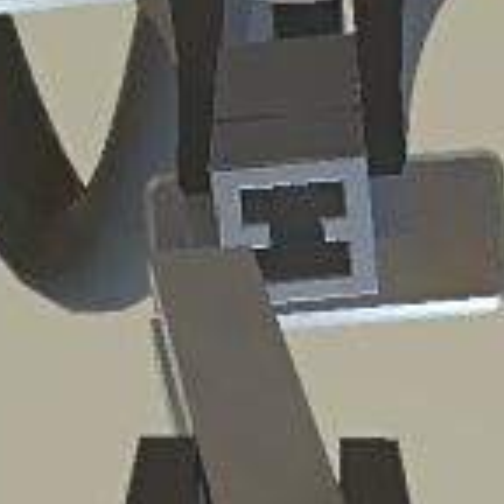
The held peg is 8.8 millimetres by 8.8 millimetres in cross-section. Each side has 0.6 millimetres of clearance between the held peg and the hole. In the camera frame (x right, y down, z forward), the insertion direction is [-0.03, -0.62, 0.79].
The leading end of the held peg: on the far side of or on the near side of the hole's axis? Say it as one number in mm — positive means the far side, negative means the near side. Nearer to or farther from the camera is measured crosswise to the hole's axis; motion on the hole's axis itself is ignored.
-5

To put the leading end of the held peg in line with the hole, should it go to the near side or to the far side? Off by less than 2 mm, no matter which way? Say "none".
far side

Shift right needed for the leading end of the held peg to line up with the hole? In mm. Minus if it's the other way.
9

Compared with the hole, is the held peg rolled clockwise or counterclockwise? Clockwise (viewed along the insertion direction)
clockwise

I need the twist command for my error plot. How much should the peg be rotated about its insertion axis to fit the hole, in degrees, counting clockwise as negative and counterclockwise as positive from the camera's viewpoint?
7°

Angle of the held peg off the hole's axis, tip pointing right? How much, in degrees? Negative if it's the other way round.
-10

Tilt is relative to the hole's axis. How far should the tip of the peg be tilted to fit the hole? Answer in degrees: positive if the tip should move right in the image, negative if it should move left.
+10°

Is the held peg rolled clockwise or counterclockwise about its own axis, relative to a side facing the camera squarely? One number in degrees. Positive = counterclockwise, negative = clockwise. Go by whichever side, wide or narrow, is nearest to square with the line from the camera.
-14

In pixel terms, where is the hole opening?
(295, 233)

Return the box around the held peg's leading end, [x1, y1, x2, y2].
[148, 245, 250, 343]

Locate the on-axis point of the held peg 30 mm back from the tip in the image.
(256, 481)

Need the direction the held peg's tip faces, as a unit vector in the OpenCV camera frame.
[-0.20, -0.60, 0.78]

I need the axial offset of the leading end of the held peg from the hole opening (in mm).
23 mm

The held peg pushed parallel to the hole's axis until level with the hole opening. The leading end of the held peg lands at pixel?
(208, 182)
